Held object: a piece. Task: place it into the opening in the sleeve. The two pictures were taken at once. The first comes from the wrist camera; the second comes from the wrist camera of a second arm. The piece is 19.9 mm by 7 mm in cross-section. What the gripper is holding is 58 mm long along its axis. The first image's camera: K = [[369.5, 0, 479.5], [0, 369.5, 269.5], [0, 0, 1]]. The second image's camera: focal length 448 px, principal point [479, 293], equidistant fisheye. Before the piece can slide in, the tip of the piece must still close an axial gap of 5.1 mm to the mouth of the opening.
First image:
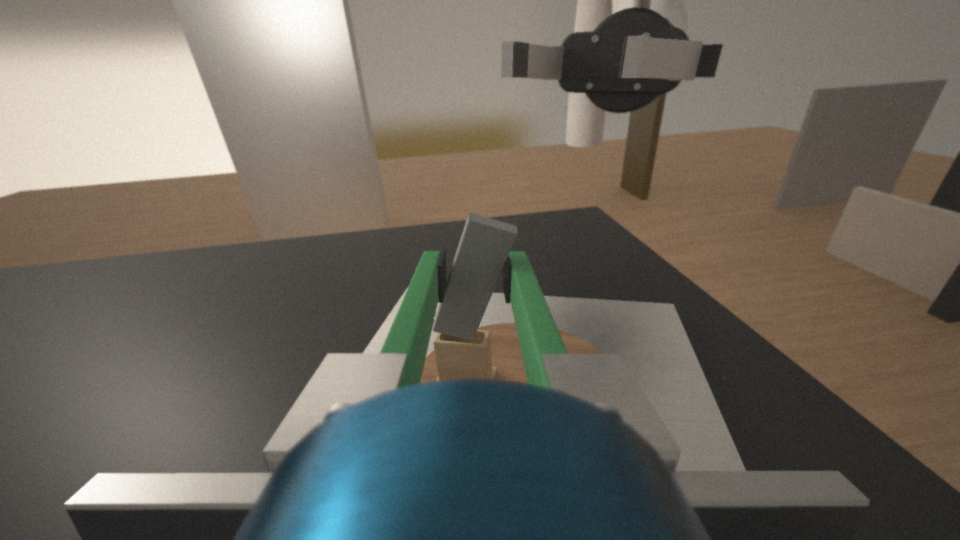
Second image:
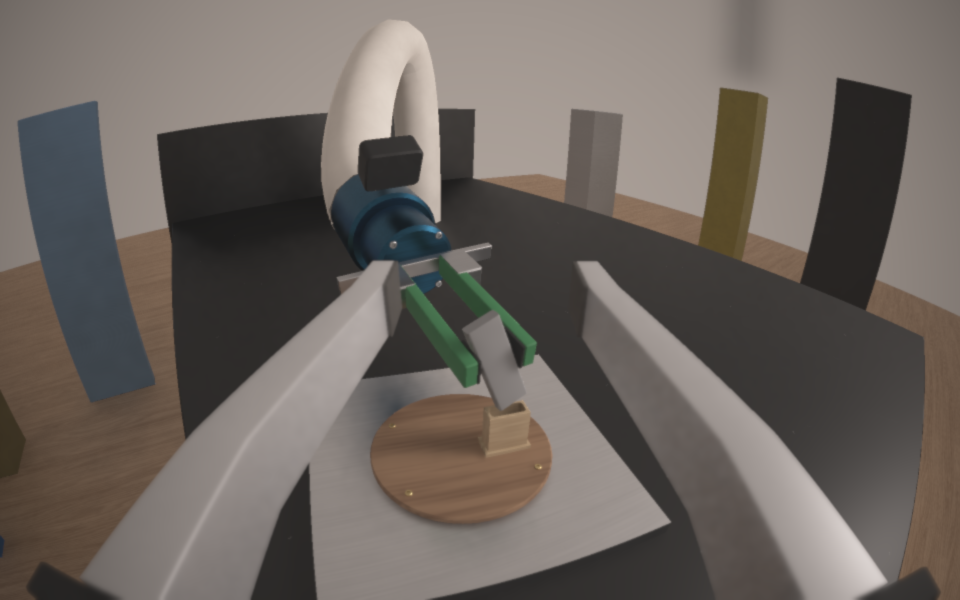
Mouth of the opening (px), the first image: [462, 336]
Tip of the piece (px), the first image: [453, 330]
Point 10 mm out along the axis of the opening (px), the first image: [460, 319]
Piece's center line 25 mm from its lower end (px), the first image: [468, 289]
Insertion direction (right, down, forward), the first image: [0.06, 0.87, 0.49]
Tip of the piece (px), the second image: [511, 399]
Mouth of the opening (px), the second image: [507, 409]
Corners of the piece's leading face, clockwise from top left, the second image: [494, 405], [521, 386], [527, 392], [500, 411]
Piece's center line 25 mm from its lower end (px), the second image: [499, 368]
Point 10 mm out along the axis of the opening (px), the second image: [508, 396]
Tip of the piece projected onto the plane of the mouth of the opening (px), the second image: [510, 405]
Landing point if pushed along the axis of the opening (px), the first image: [454, 339]
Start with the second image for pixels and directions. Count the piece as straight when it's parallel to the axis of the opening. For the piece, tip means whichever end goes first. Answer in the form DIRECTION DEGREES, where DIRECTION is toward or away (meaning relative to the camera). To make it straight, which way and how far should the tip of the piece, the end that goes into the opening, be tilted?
toward 9
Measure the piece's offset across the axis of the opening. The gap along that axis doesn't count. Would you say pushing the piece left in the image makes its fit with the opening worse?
No
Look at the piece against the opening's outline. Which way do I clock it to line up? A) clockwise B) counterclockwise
A
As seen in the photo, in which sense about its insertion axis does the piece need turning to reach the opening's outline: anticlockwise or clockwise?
clockwise
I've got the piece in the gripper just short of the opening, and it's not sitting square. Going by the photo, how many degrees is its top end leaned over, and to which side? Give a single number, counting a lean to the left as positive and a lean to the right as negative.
19°
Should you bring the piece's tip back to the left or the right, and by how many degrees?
The left, 19°
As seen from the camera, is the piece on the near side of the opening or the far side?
far
